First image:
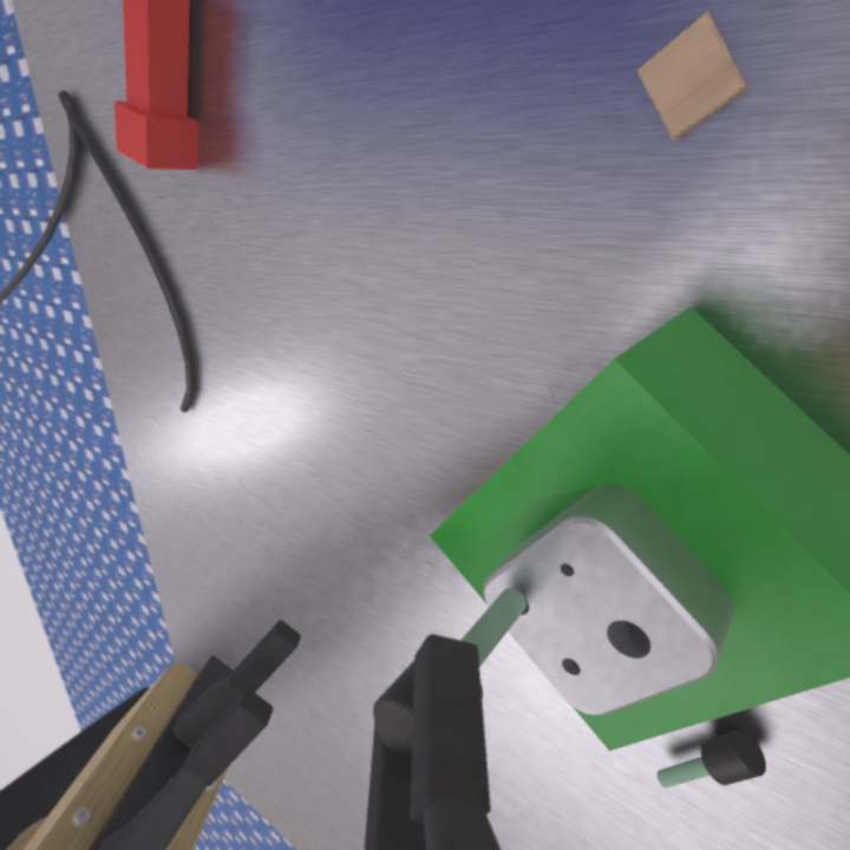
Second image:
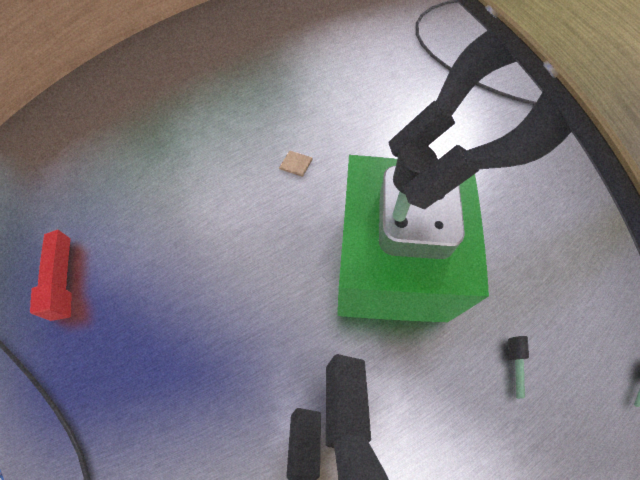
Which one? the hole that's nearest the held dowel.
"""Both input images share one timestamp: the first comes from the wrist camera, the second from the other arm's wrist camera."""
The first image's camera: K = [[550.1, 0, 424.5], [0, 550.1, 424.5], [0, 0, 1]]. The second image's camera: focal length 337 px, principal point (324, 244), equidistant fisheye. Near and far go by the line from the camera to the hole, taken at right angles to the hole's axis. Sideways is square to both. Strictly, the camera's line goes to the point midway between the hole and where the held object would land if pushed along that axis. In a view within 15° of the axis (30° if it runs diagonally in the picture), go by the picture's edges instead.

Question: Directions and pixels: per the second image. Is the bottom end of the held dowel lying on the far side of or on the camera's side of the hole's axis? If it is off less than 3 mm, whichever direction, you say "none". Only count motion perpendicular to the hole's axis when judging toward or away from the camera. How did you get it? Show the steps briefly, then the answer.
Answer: The second image: leading end at (398, 216), hole at (401, 221)
The first image: leading end at (515, 598), hole at (516, 603)
Let g be the gap along the axis, d the offset away from the second image's camera, and s the offset to the right in the second image
s ≈ -2.0 mm
In the second image it looks 2.1 mm out along the axis: 0.5 g + 0.87 d + 0.01 s = 2.1
In the first image it looks -0.6 mm out along the axis: 0.72 g - 0.6 d + 0.33 s = -0.6
Solving: g = 1.4 mm, d = 1.6 mm
=> none
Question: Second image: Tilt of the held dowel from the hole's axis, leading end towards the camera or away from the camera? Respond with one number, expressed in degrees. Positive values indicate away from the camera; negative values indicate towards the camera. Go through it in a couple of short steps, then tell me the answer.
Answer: If it were straight, the held dowel would be seen about 30° from end-on
It's seen about 32° from end-on
Its back end leans 32 - 30 = 2° away from the camera, so its leading end points towards the camera
=> -2
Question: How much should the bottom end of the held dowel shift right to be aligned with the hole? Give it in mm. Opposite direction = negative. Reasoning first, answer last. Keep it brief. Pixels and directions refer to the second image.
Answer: Leading end at (398, 216), hole at (401, 221)
Gap along the axis ≈ 1.4 mm
Pushed straight in, it lands at (398, 217)
Its miss has a component of 4.1 px left
Scale that way ≈ 2.07 px/mm
Offset = 4.1 / 2.07 = 2.0 mm
=> 2.0
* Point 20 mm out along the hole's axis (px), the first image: (474, 654)
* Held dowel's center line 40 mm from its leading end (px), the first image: (418, 716)
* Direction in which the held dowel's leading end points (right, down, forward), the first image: [0.58, -0.31, 0.76]
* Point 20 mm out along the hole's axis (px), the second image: (409, 200)
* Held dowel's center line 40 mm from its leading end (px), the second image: (416, 163)
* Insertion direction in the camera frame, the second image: [0.03, 0.40, 0.91]
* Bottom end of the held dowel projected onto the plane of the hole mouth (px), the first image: (518, 595)
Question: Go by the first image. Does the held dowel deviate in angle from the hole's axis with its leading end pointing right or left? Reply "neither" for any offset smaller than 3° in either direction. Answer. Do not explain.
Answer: neither
